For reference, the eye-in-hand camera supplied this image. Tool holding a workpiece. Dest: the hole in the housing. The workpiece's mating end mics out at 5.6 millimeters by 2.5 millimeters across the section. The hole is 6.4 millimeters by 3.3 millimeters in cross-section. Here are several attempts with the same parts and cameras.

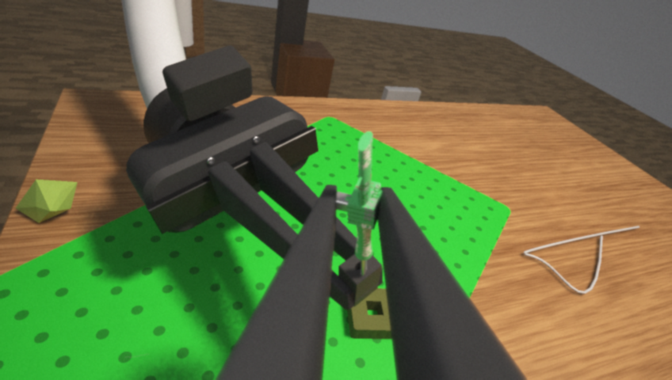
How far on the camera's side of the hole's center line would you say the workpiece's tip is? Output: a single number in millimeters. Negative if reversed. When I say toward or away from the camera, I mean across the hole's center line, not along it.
4
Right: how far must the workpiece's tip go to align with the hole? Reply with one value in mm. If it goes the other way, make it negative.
-2
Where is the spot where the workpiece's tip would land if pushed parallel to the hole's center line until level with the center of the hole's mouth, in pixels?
(363,272)

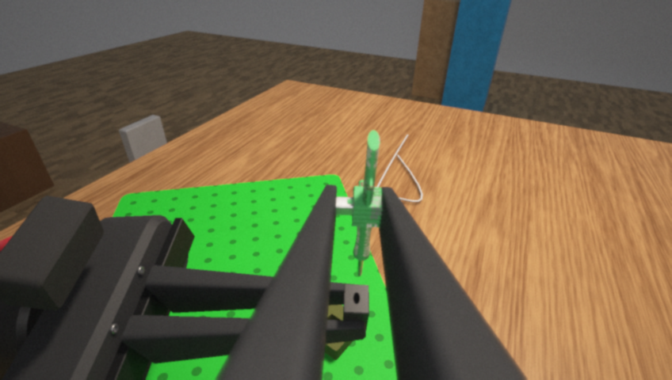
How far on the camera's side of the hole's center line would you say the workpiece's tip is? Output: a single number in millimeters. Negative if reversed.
0
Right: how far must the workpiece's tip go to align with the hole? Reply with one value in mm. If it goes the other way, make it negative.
0
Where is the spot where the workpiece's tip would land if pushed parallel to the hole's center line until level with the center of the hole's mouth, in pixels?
(356,298)

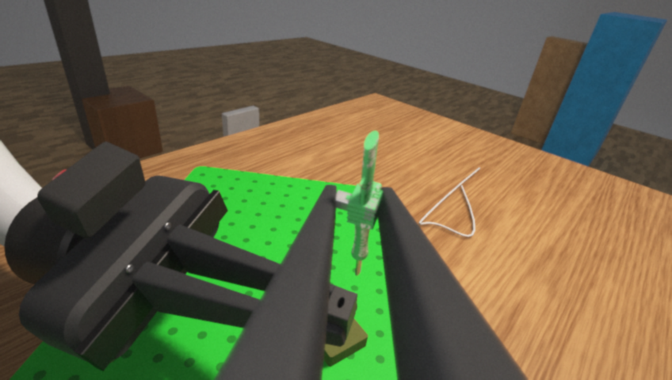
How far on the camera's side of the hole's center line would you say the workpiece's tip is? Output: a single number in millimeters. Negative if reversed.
-2
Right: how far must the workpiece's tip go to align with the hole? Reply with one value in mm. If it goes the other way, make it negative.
-7
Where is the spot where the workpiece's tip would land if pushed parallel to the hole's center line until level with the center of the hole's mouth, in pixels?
(355,299)

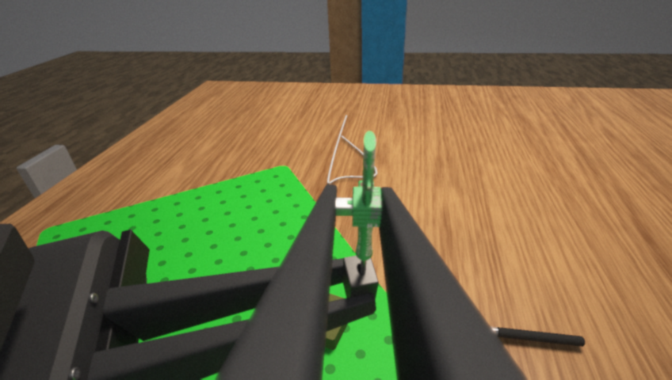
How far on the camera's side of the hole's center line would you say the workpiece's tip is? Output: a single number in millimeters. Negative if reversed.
1
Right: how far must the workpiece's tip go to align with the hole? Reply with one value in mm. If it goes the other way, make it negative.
-1
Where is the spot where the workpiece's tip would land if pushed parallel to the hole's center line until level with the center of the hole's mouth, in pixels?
(363,271)

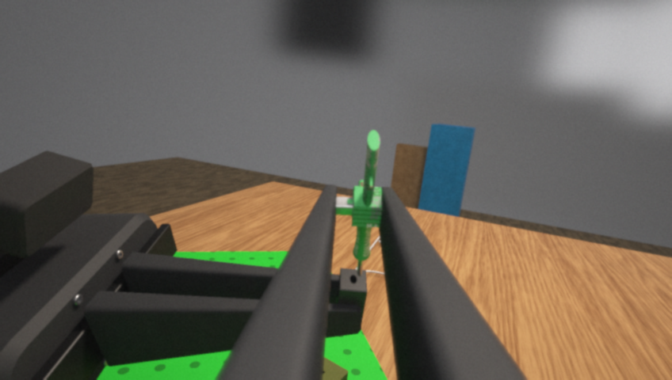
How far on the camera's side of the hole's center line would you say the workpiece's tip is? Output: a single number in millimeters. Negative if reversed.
6
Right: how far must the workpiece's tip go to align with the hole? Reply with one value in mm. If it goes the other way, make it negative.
-2
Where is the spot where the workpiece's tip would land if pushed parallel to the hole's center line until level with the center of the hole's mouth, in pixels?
(356,287)

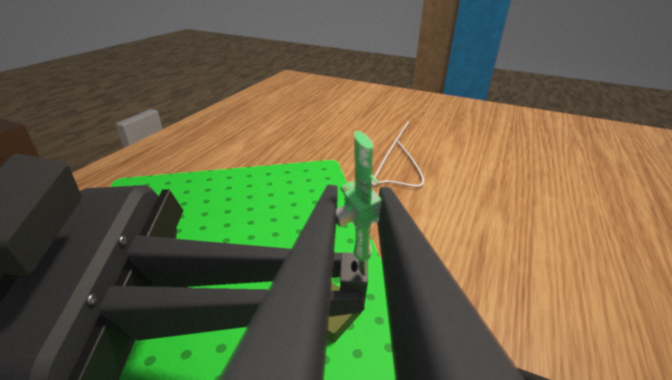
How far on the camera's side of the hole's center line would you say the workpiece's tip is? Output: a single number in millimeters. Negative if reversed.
4
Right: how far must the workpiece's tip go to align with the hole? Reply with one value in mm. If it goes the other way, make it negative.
-4
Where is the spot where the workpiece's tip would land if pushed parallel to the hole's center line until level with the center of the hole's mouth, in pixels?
(362,274)

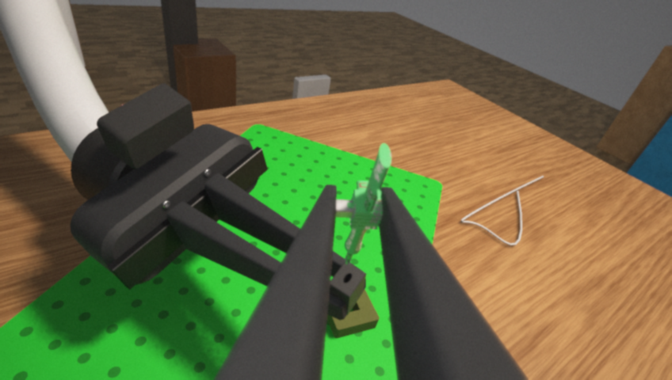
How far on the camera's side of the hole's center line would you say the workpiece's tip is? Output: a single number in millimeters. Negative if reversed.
1
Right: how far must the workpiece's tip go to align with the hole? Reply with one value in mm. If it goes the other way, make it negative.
1
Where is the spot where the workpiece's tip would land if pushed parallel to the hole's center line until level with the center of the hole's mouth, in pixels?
(345,279)

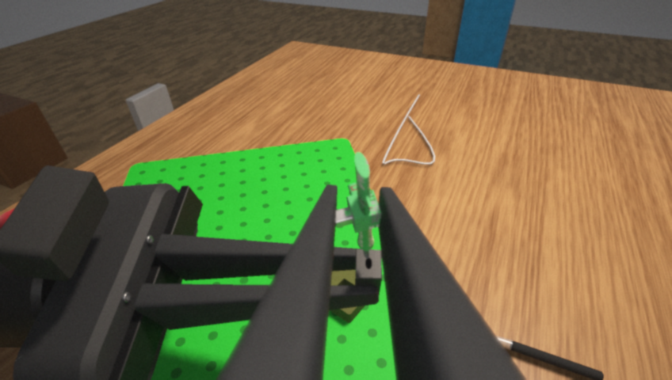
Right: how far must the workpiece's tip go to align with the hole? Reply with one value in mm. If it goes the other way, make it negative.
2
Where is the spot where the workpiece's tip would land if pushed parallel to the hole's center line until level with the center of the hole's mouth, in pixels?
(365,263)
